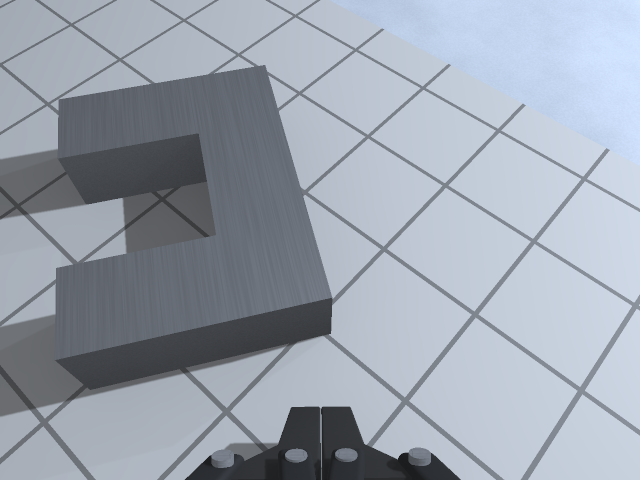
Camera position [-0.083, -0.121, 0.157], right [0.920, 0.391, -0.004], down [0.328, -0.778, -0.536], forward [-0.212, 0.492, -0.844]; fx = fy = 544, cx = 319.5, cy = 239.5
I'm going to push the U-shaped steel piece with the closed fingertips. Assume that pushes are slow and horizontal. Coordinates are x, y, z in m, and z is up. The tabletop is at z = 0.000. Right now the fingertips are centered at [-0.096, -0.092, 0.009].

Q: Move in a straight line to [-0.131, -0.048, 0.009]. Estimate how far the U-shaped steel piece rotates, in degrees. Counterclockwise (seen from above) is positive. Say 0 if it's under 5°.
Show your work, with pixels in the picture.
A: The push goes from [321, 441] to [270, 262].
In the picture, it goes mostly up.
The center of mass is at [202, 206]. Projected to the push's height, it's at [204, 213].
The push's line passes right of the center of mass.
Pushing up, right of the center of mass, turns it counterclockwise.
Answer: 8

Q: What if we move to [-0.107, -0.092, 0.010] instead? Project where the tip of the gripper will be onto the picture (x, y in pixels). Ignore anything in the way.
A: [280, 422]

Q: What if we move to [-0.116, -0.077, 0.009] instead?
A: [276, 360]
